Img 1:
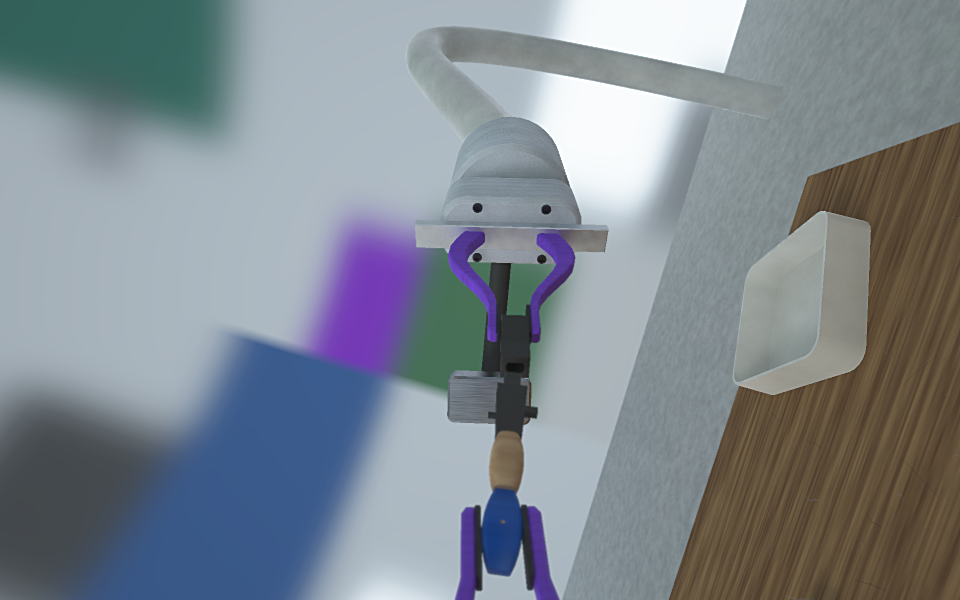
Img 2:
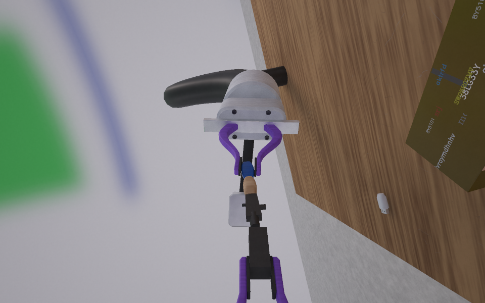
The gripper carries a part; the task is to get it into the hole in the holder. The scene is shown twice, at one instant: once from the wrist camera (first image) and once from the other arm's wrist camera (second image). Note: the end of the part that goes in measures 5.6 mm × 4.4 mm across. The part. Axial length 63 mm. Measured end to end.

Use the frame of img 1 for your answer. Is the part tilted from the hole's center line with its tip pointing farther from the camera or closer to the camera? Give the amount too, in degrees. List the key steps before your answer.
If it were straight, the part would be seen about 42° from end-on
It's seen about 43° from end-on
Its back end leans 43 - 42 = 1° farther from the camera, so its tip points closer to the camera
Answer: Closer, 1°
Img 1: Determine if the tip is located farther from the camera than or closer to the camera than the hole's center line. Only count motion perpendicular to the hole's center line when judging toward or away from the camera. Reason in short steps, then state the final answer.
Tip at [512, 375], hole at [515, 367]
Gap along the axis ≈ 5.1 mm
Pushed straight in, it lands at [512, 365]
Its miss has a component of 2.1 px closer to the camera
Scale that way ≈ 2.28 px/mm
Offset = 2.1 / 2.28 = 0.9 mm
Answer: Closer
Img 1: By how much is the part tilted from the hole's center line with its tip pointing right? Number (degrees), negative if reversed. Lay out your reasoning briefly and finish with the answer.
Tip at [512, 375]
50 mm back along its center line: [502, 517]
If it were straight, that would be at [516, 514]
The difference has a component of 13.8 px left
At about 4.11 px/mm, that's 13.8 / 4.11 = 3.4 mm
Its back end leans asin(3.4 / 50) = 4° that way, so its tip points right
Answer: 4
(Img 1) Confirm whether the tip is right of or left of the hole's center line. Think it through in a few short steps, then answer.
Tip at [512, 375], hole at [515, 367]
Gap along the axis ≈ 5.1 mm
Pushed straight in, it lands at [512, 365]
Its miss has a component of 2.8 px left
Scale that way ≈ 2.99 px/mm
Offset = 2.8 / 2.99 = 0.9 mm
Answer: Left
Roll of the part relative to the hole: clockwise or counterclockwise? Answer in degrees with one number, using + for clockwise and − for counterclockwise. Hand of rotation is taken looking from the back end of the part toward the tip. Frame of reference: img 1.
3
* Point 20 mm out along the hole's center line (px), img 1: [516, 411]
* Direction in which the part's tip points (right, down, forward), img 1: [0.10, -0.57, 0.82]
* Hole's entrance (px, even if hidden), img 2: [257, 232]
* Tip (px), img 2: [255, 226]
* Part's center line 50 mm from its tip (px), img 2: [248, 173]
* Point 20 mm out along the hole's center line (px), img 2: [255, 207]
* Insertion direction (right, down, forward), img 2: [0.00, 0.52, -0.86]
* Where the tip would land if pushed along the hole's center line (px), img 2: [255, 233]
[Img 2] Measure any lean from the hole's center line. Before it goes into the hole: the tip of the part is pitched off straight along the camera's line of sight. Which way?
Away from the lens
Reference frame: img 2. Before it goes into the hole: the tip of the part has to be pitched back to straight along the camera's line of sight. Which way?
Toward the lens
